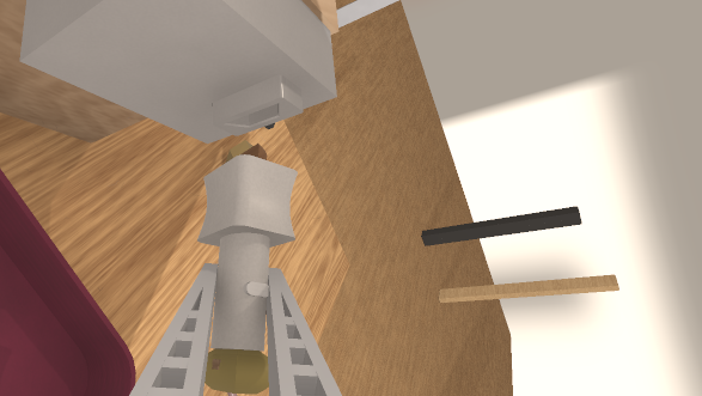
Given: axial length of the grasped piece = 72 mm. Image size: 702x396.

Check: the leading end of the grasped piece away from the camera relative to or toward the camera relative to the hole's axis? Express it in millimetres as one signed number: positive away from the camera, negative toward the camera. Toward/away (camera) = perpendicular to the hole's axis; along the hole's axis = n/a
0.7
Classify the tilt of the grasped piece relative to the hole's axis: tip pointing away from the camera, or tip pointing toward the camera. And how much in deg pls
3° away
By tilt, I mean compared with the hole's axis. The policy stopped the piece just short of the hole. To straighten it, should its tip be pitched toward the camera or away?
Its tip should be pitched toward the camera.
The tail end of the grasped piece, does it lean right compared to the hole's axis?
no
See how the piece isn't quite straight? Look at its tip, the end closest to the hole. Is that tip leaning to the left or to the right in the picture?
Right
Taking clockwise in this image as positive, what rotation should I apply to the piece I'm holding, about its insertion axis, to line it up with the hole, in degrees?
+21°
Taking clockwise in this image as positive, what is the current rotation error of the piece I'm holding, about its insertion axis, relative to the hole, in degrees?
-21°
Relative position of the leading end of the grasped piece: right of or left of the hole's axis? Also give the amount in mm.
2.6 mm left
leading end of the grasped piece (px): [250, 153]
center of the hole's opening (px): [257, 118]
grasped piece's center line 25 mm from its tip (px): [245, 227]
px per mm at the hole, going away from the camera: 1.4
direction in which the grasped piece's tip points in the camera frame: [0.06, -0.94, 0.33]
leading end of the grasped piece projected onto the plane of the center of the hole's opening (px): [249, 119]
